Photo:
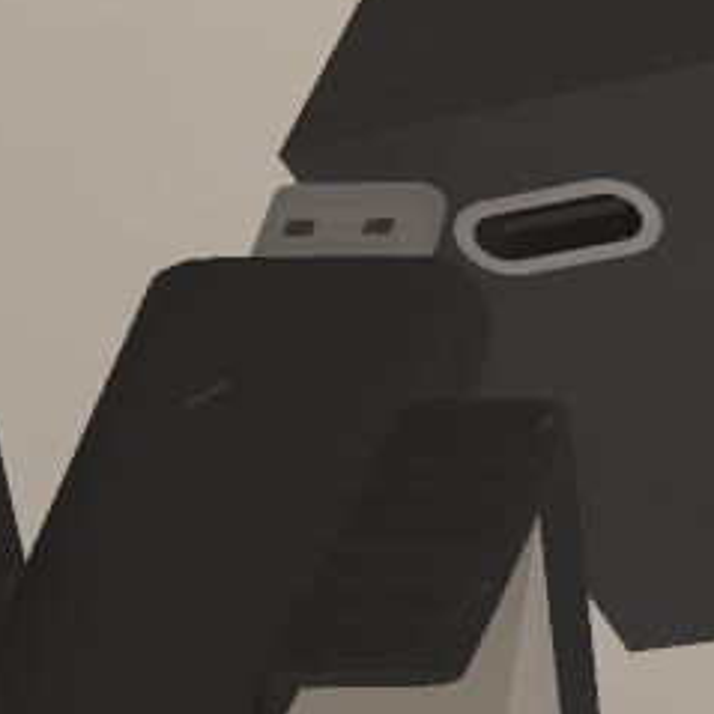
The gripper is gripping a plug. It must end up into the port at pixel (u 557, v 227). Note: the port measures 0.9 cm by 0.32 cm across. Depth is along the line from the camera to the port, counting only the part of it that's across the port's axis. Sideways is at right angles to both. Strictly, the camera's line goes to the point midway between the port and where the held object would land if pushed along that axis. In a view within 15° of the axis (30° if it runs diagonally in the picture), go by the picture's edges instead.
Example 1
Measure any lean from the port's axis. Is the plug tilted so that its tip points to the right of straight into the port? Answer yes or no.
no
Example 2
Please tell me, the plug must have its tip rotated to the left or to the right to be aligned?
To the right.
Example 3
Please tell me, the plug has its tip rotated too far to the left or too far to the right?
Too far to the left.
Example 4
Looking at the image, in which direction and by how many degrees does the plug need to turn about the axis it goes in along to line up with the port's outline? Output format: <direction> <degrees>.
counterclockwise 17.2
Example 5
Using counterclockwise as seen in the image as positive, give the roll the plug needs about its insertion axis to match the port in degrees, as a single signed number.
17.2
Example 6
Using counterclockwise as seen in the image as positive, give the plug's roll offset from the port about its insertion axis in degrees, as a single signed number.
-17.2
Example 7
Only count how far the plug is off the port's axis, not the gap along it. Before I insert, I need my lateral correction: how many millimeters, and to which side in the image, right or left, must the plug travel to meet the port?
9.2 mm, right
